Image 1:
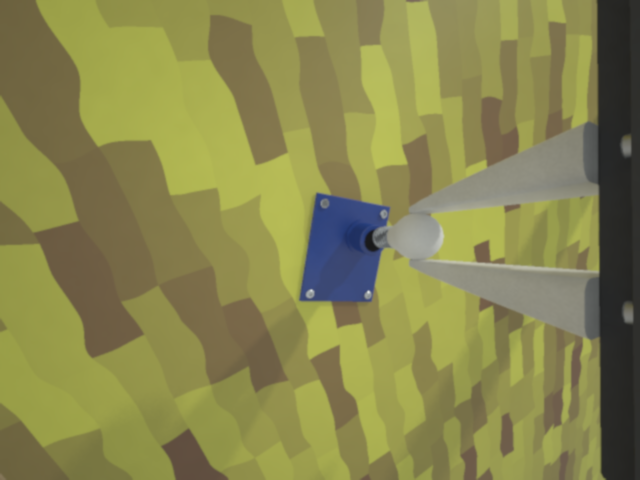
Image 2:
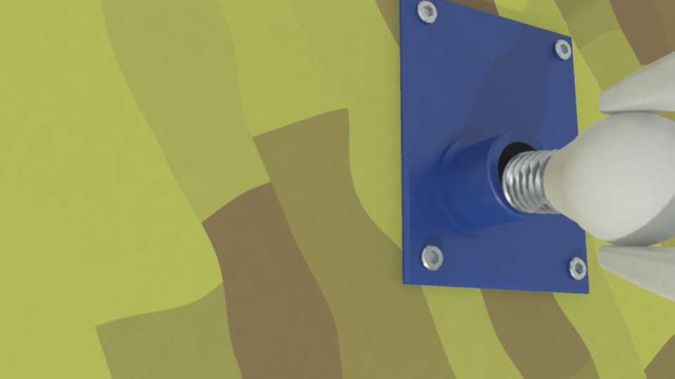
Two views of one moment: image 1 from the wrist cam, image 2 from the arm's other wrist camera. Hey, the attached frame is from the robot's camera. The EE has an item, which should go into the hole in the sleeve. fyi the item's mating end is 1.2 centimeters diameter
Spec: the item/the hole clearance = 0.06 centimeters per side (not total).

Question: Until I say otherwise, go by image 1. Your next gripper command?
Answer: Swing the item's back end 11 deg toward the bottom of the picture, pivoting on its leading end. Shift the item 0.0028 m toward the bottom of the picture and 0.0018 m to the near side. Then guide it straight in.
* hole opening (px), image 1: (374, 240)
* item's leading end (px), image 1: (380, 237)
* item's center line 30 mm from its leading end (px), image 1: (424, 236)
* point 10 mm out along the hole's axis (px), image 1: (384, 243)
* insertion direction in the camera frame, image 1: [-0.35, -0.17, 0.92]
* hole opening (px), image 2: (523, 173)
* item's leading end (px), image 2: (524, 182)
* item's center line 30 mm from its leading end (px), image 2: (654, 178)
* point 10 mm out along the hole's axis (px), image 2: (561, 162)
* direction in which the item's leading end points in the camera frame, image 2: [-0.42, 0.01, 0.91]
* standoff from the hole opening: 0.0026 m
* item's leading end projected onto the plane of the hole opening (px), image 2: (515, 184)
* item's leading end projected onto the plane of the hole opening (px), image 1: (378, 236)
